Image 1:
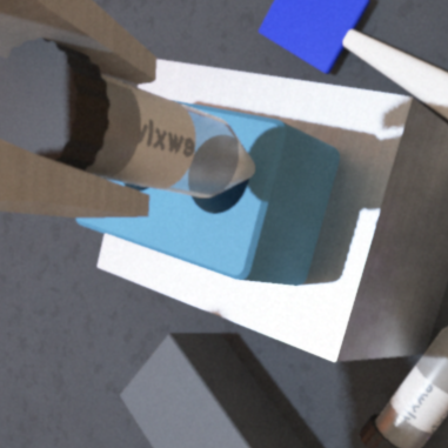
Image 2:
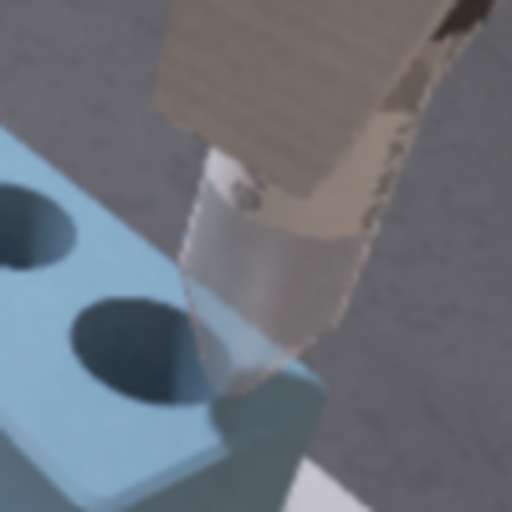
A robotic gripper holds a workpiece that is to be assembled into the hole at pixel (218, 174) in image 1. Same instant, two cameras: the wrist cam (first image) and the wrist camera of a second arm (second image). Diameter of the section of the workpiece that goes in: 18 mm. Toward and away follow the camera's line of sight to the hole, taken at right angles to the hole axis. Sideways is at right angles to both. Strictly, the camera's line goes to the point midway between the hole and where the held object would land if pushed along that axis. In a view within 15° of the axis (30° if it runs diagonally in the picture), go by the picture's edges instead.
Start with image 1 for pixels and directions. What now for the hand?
Swing the workpiece's back end 2.1 degrees up in the image, pivoting on its tip. Move the workpiece 4 mm down in the image and 9 mm away from the camera. Then push it straight in.
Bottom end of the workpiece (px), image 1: (247, 168)
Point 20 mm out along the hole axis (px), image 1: (163, 157)
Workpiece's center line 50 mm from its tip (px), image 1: (90, 124)
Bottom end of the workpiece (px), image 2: (226, 383)
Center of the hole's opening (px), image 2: (150, 349)
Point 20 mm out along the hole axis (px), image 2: (187, 221)
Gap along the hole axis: 1 mm
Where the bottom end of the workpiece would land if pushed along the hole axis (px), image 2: (224, 389)
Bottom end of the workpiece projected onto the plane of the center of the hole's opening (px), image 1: (249, 169)
